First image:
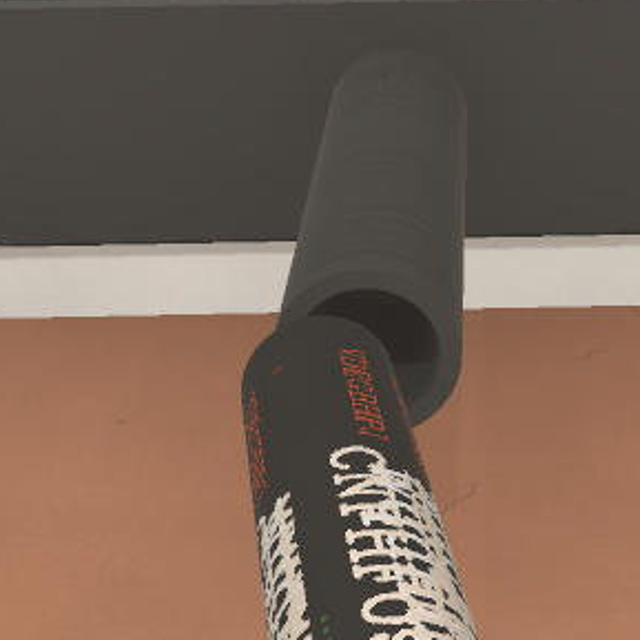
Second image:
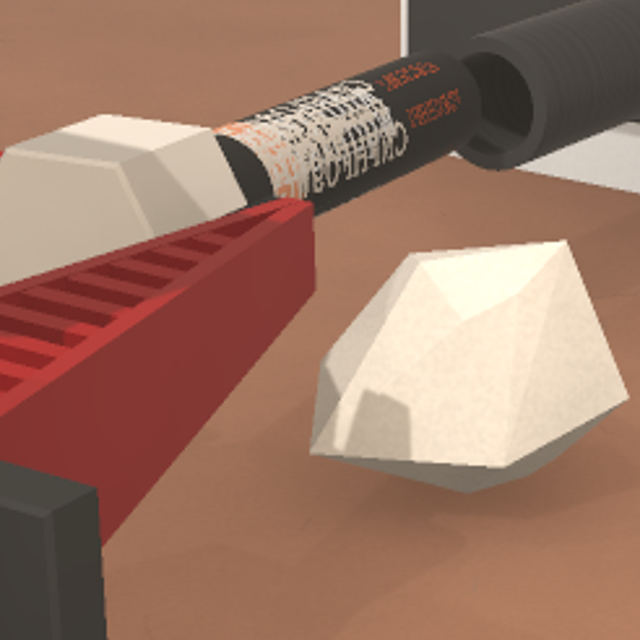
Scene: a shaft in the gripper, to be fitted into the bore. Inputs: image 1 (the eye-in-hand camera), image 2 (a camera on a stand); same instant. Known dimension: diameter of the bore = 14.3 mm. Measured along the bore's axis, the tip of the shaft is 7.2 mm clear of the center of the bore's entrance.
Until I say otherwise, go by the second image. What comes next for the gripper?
Swing the shaft's tail end 12° away from the viewer, pivoting on its tip. Move the shaft 2.7 mm toward the bottom of the picture and 3.2 mm toward the viewer. Then slide it straight in.
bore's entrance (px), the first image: (367, 355)
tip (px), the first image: (318, 386)
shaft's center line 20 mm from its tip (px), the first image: (343, 504)
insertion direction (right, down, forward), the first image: [-0.01, -0.29, 0.96]
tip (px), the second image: (432, 102)
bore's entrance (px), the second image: (488, 104)
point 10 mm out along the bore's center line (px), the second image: (445, 119)
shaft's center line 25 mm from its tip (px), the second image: (349, 138)
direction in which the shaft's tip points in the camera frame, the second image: [0.29, -0.20, 0.94]
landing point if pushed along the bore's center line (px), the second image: (464, 91)
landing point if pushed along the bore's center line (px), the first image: (325, 346)
